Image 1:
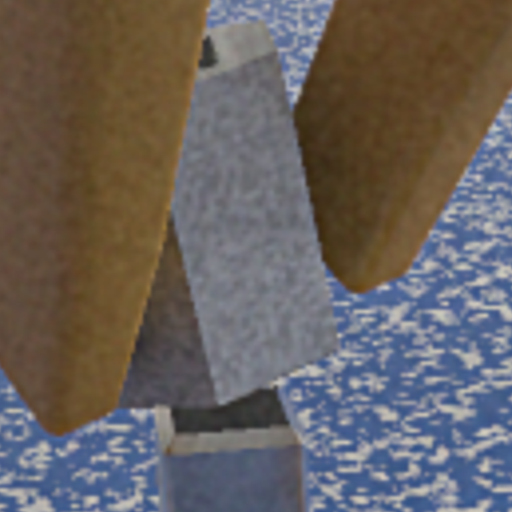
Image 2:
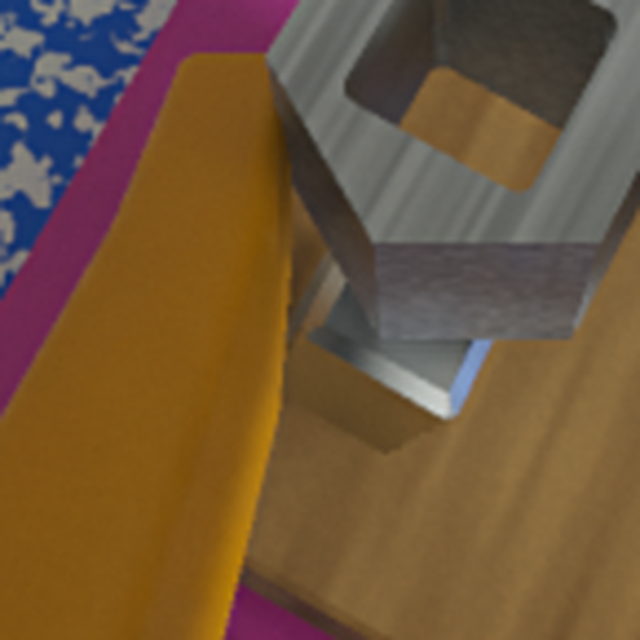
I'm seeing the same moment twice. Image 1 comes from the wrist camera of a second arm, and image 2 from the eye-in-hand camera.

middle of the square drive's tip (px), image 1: (226, 410)
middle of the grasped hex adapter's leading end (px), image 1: (210, 354)
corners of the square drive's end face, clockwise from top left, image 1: (163, 394), (277, 384), (294, 426), (173, 436)
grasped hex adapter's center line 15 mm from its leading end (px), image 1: (174, 205)
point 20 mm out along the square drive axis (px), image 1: (216, 194)
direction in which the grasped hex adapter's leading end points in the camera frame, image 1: [0.28, 0.88, 0.39]
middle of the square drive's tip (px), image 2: (417, 295)
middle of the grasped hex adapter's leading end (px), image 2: (471, 179)
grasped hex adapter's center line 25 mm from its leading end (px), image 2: (480, 70)
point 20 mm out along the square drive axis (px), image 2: (468, 246)
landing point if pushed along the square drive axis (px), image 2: (465, 185)
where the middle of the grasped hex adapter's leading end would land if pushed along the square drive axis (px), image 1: (211, 377)
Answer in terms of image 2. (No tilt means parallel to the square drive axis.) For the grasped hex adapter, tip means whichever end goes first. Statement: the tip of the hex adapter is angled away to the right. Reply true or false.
true
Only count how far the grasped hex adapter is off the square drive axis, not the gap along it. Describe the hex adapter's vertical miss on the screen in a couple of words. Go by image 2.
Too far up
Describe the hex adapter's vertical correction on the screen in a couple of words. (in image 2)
Move it down
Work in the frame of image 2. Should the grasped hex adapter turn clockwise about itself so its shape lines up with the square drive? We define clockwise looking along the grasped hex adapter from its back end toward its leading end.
no
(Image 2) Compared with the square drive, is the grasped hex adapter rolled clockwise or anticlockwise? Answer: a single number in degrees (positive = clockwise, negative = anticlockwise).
3
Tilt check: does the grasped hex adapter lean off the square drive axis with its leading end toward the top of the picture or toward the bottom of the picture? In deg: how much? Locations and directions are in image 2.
down, 4°
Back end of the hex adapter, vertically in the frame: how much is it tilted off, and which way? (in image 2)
4°, up
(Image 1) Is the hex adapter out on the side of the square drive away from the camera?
Yes
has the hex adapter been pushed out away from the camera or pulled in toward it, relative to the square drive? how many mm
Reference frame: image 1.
pushed out away from the camera, 9 mm
